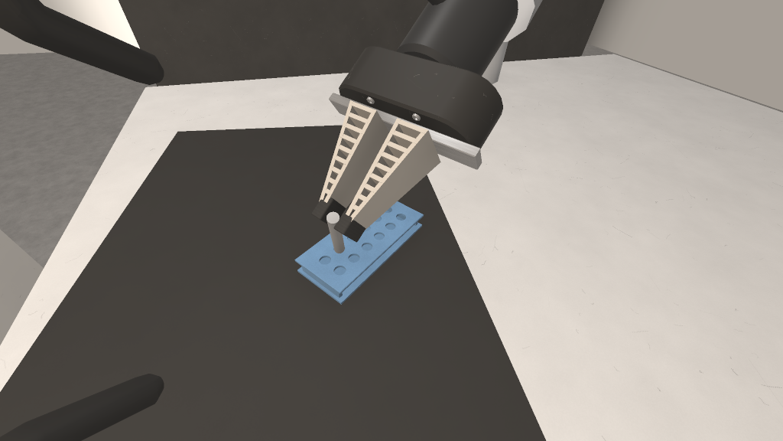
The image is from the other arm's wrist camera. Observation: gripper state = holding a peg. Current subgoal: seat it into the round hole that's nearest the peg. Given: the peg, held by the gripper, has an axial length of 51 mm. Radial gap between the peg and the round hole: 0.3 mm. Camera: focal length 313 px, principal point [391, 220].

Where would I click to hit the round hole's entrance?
[339, 248]
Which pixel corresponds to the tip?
[339, 248]
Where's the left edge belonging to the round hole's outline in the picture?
[333, 249]
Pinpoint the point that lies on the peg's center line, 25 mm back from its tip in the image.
[336, 235]
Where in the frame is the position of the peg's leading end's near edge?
[340, 253]
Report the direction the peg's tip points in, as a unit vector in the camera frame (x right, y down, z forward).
[-0.08, 0.43, 0.90]
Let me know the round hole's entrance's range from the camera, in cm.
23.3 cm
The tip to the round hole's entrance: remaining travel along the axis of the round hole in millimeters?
1.8 mm
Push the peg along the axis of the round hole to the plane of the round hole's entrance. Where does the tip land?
[339, 250]
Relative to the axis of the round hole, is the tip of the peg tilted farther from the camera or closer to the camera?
Farther
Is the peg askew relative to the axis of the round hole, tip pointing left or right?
Right
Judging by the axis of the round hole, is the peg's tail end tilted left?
Yes
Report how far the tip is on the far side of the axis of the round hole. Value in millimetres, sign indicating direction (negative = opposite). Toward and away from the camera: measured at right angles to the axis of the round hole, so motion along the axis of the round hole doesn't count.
-1.7
